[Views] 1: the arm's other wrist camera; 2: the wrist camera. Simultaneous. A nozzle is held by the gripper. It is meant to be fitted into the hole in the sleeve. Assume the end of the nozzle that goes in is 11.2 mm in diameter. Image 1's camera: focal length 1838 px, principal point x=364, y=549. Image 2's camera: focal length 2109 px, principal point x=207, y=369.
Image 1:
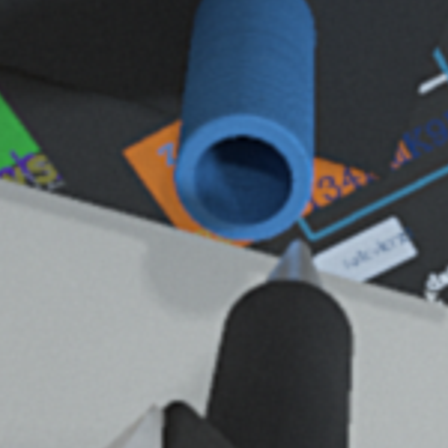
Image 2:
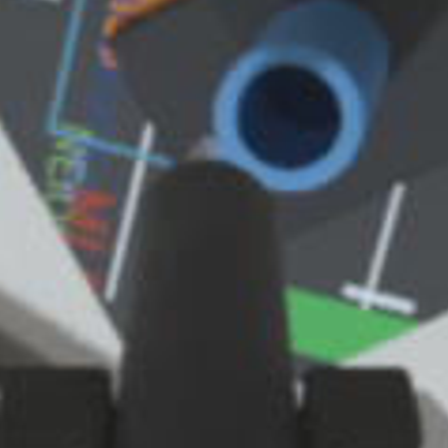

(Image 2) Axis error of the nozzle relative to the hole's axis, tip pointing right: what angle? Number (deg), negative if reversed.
-8
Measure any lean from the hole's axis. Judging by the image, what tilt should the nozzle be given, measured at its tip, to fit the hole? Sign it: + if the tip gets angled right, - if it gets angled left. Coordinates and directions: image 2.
8°
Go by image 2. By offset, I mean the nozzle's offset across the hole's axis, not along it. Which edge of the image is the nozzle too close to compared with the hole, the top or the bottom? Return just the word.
bottom
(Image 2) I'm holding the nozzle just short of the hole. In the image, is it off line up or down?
down
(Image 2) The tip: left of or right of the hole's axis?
left
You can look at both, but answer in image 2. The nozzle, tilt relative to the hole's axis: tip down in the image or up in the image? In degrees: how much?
5 degrees up
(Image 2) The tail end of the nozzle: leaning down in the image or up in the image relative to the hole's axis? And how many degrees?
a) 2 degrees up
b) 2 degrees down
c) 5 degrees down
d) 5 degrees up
c
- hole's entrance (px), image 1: x=243, y=181
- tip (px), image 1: x=299, y=249
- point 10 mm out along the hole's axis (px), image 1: x=240, y=221
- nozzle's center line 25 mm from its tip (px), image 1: x=289, y=330
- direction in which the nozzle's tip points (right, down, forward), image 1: [0.01, -0.48, 0.87]
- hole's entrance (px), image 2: x=288, y=117
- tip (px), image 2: x=207, y=146
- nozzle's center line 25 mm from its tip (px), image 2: x=207, y=218
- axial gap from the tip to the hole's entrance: 8.7 mm
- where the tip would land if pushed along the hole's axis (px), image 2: x=218, y=132
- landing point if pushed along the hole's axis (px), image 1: x=300, y=214
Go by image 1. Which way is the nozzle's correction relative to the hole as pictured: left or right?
Left
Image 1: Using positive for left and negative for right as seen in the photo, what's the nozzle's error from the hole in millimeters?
-7.0 mm
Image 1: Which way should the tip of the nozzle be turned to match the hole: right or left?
Left
